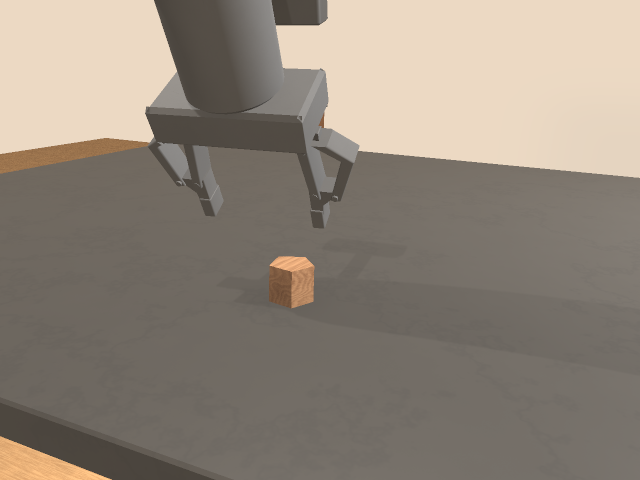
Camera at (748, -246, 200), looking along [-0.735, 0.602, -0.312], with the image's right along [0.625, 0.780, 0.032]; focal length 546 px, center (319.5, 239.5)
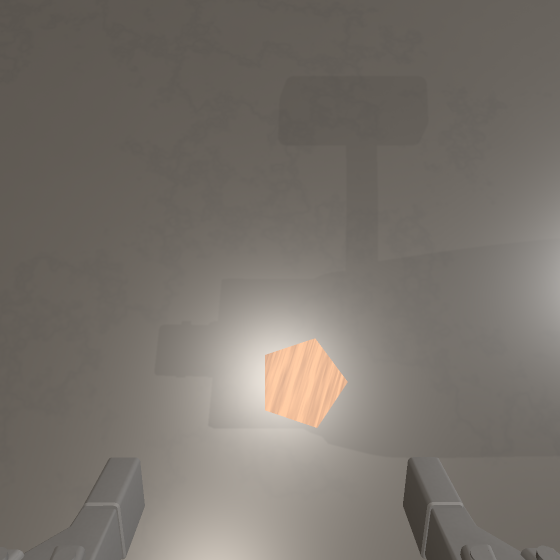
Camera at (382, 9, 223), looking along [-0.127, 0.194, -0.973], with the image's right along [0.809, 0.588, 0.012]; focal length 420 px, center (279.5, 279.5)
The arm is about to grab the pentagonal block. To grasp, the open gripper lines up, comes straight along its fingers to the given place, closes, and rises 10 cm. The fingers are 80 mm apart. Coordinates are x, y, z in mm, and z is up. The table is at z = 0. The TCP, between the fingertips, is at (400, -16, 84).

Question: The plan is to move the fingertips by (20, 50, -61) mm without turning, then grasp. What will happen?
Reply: A finger hits the pentagonal block on the way in.

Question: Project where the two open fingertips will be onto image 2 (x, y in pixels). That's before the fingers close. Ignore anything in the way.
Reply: (285, 384) and (457, 384)
